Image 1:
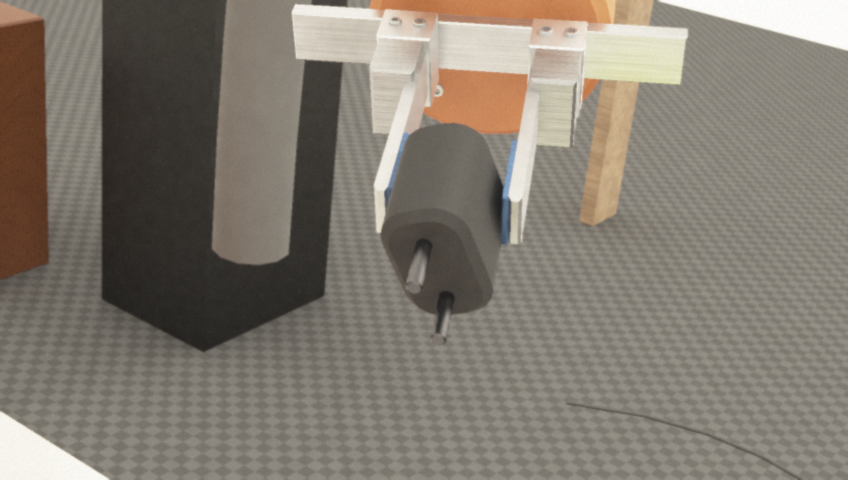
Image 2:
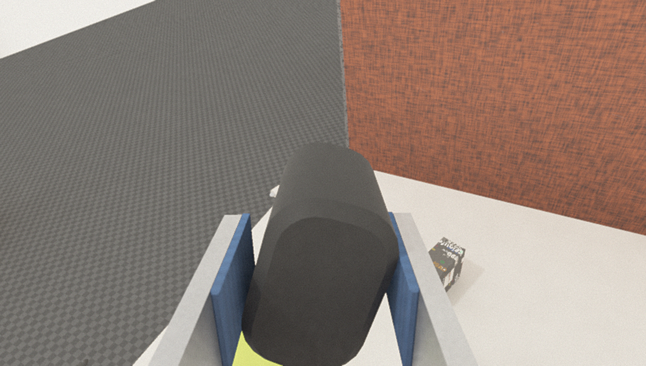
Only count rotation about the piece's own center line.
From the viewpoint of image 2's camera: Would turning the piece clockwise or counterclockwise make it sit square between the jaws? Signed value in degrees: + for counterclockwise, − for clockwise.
17.3
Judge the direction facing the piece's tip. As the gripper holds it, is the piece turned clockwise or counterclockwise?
Counterclockwise
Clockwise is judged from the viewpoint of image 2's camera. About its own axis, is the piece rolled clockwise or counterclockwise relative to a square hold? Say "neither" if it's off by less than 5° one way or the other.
Clockwise
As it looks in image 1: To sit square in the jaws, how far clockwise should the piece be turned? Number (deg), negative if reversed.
17.3
